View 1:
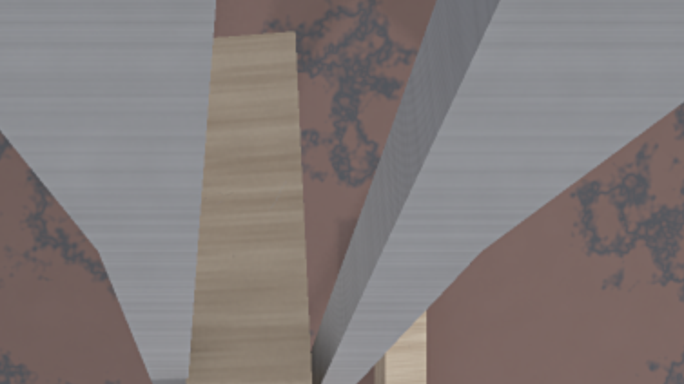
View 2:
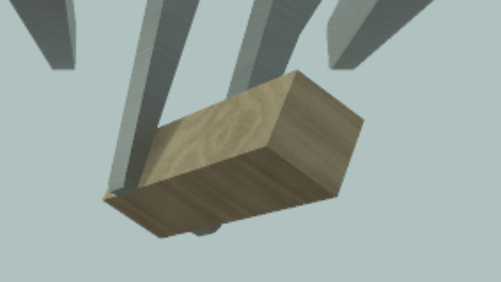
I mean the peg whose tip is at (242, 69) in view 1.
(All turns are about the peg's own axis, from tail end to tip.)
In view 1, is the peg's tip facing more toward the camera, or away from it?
Away
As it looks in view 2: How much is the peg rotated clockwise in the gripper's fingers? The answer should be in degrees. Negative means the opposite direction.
7
